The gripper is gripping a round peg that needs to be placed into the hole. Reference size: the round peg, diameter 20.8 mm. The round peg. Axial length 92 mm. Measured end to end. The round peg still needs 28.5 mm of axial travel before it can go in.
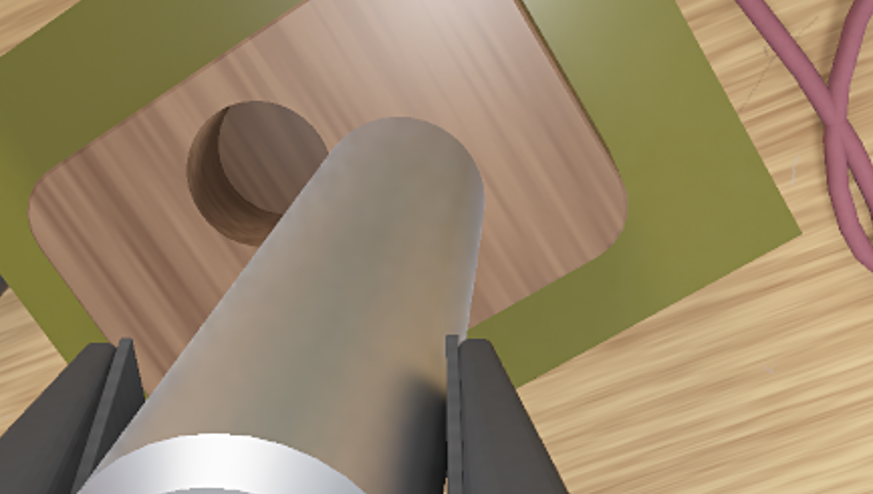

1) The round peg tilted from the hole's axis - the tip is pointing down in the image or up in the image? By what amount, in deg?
Up, 1°
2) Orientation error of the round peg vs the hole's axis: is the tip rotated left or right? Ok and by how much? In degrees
Right, 1°
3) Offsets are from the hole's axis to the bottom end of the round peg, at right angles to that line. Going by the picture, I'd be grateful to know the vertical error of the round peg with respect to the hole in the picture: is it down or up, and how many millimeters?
Up, 3.9 mm
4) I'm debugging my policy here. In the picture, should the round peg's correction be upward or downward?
Downward
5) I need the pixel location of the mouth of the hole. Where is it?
[259, 175]
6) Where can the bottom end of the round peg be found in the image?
[402, 196]
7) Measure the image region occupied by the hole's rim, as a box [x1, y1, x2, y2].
[186, 101, 333, 246]
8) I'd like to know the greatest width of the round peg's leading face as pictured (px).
134 px
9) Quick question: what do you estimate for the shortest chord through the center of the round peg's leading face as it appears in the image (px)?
129 px
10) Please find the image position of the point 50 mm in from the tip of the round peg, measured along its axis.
[342, 342]
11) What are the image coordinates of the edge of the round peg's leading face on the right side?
[469, 198]
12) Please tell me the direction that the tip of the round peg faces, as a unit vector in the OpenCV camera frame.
[0.10, -0.35, 0.93]
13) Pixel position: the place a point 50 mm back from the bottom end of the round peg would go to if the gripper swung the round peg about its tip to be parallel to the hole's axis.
[352, 331]
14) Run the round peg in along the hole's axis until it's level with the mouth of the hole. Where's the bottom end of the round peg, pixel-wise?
[418, 152]
